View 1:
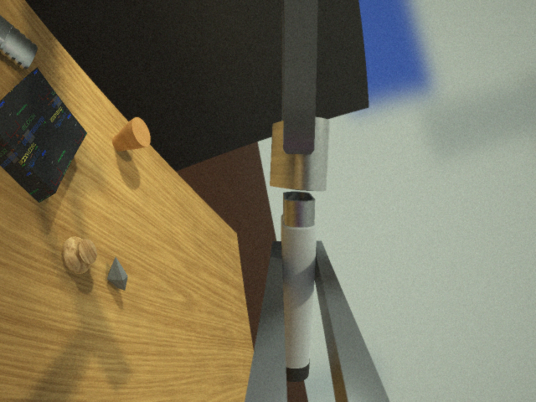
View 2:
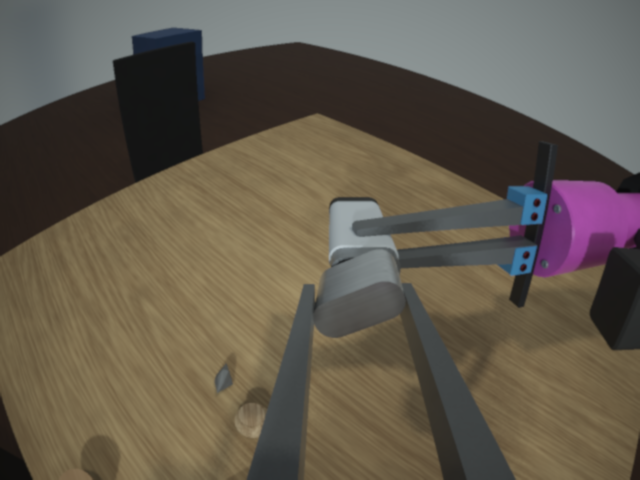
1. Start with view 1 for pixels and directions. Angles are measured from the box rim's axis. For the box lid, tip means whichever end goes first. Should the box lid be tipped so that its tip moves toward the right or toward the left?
Its tip should move toward the right.

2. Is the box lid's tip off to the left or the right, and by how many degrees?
The left, 2°

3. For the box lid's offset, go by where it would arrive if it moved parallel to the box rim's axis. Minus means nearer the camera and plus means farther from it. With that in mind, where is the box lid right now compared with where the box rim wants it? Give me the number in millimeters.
+3 mm

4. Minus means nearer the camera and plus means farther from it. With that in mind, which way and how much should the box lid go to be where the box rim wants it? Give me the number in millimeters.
-3 mm

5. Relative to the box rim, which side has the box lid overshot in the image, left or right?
Left

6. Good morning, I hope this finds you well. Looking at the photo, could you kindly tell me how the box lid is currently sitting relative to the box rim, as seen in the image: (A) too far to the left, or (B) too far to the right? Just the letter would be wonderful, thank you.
A

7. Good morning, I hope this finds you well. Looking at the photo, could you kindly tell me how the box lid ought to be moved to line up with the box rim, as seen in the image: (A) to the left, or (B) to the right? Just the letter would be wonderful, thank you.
B

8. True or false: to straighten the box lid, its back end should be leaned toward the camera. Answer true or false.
true

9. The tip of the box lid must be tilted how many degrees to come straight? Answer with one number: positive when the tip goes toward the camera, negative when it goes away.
-3°
